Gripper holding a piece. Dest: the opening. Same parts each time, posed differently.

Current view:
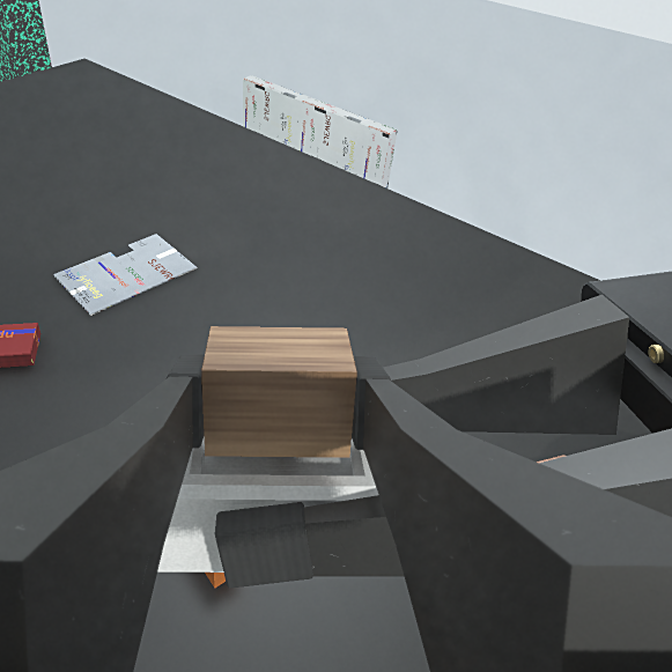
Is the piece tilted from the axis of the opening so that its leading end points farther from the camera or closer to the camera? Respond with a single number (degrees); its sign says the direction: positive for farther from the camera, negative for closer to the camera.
0
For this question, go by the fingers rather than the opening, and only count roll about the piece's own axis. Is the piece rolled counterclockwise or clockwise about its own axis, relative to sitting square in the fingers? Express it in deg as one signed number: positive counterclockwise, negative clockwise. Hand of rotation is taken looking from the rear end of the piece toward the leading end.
0

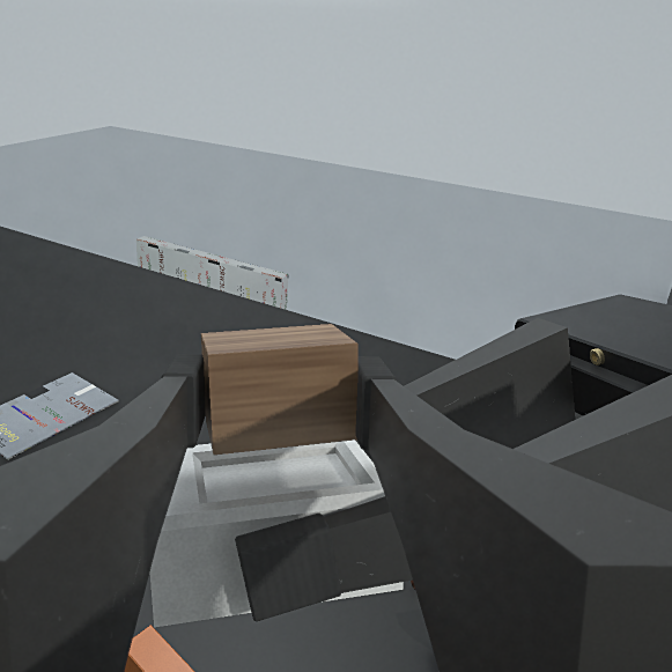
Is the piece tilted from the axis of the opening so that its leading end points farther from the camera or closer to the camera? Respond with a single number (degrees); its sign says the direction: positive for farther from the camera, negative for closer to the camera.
0
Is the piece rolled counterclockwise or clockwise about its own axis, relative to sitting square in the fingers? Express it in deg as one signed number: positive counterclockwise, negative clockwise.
10

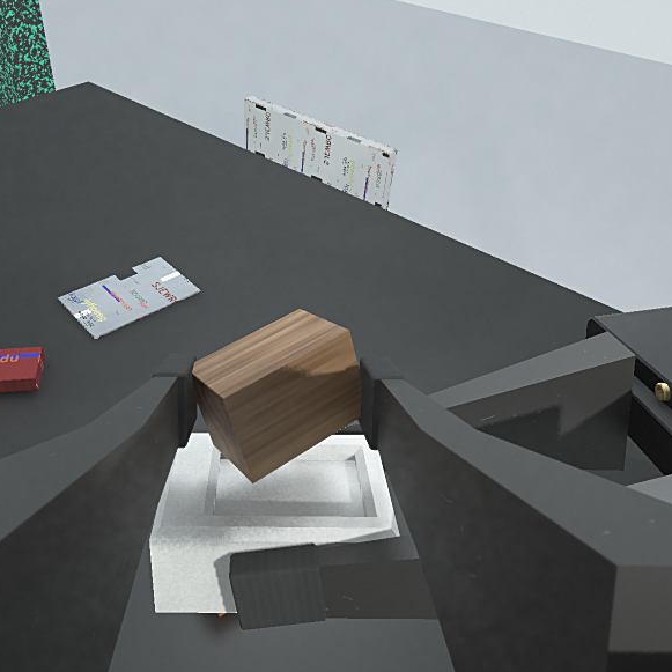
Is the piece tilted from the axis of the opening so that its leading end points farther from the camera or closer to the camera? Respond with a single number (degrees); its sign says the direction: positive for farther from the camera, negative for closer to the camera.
1
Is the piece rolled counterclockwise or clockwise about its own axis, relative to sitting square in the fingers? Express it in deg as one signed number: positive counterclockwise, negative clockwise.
31

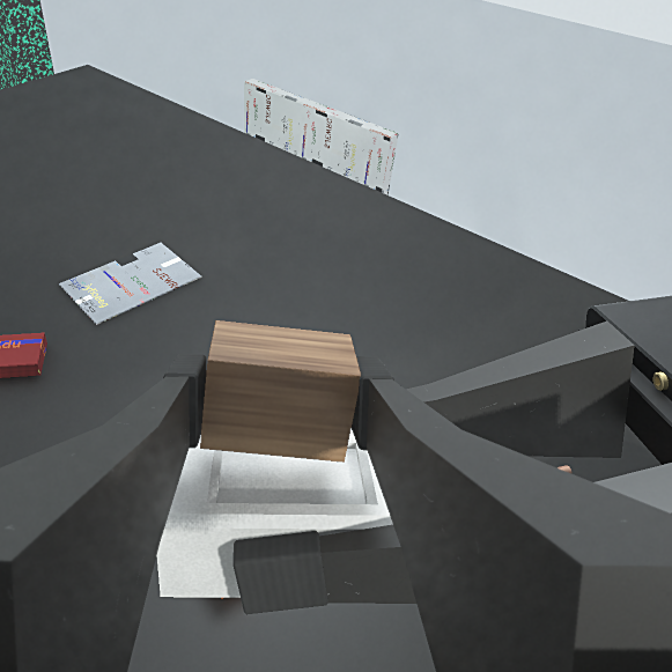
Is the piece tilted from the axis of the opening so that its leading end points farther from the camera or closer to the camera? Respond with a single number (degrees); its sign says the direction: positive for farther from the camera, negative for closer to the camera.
-2
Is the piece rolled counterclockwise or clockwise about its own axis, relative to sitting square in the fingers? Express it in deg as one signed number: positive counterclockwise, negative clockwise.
0

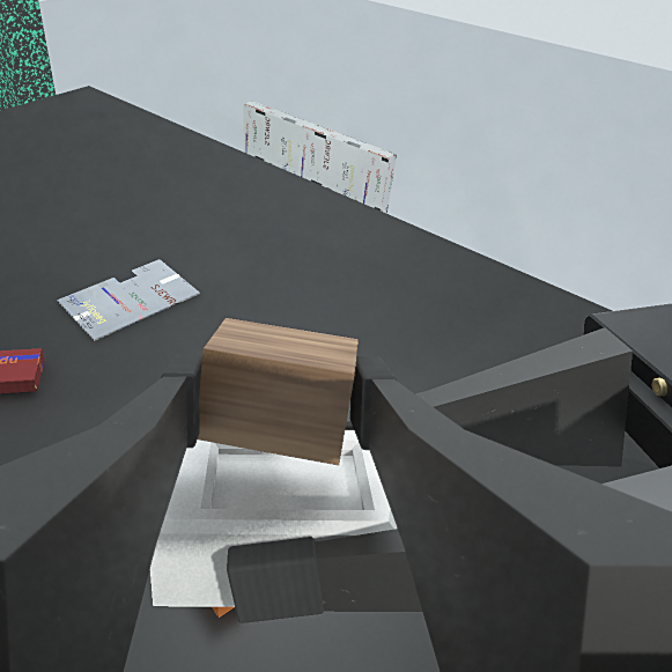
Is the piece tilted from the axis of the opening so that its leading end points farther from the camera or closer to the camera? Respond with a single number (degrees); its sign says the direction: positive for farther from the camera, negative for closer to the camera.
-4
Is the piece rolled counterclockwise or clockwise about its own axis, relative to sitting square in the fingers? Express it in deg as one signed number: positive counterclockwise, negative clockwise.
-9

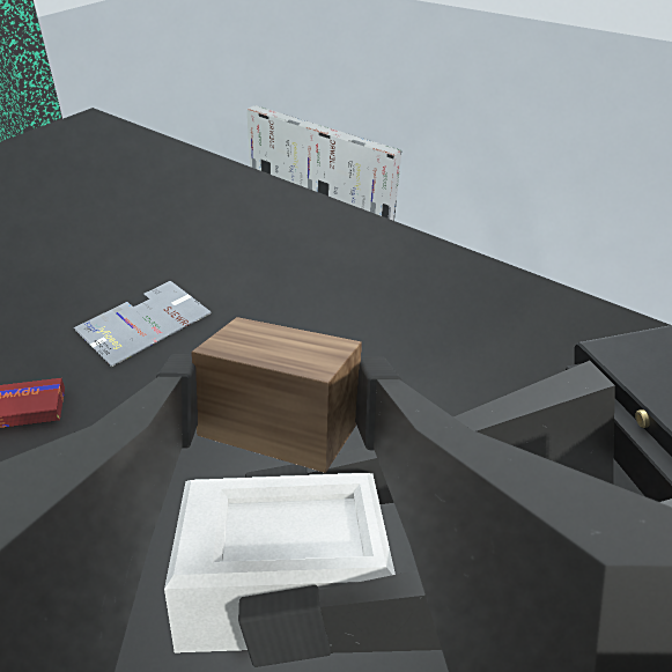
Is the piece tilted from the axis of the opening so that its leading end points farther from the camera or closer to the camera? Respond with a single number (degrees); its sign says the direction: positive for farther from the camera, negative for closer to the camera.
0
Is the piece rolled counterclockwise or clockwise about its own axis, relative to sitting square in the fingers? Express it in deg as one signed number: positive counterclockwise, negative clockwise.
-26

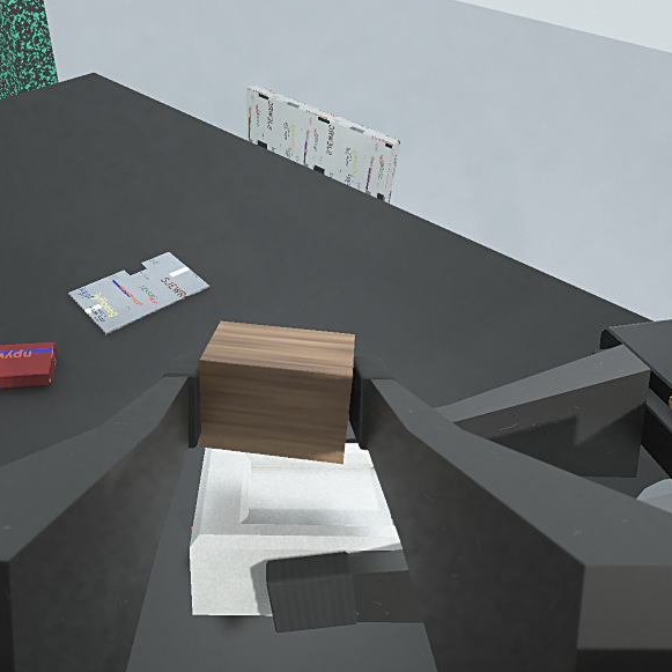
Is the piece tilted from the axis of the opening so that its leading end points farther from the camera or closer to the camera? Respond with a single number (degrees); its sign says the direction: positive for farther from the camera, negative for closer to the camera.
-1
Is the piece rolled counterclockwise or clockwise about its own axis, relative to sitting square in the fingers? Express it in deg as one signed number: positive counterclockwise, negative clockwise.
-8

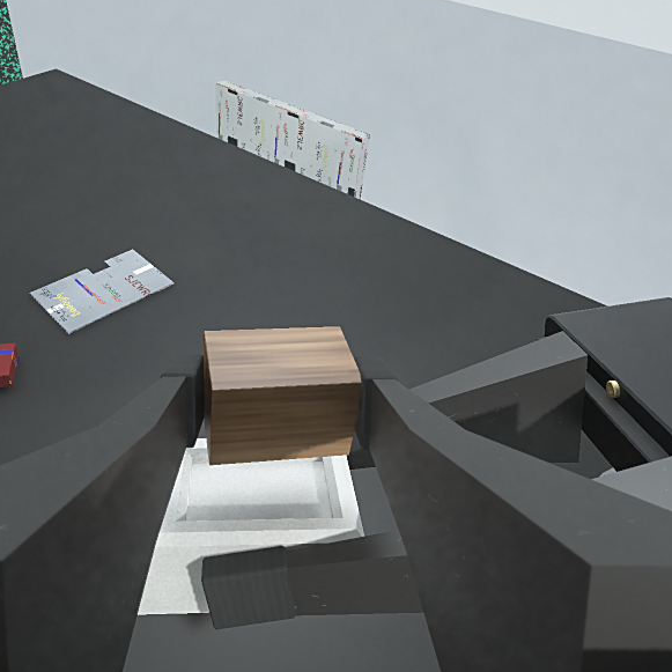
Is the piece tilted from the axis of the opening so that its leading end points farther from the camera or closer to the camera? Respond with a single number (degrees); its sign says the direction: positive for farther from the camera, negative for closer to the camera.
9
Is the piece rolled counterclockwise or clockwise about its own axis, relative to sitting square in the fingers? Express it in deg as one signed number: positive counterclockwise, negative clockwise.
10
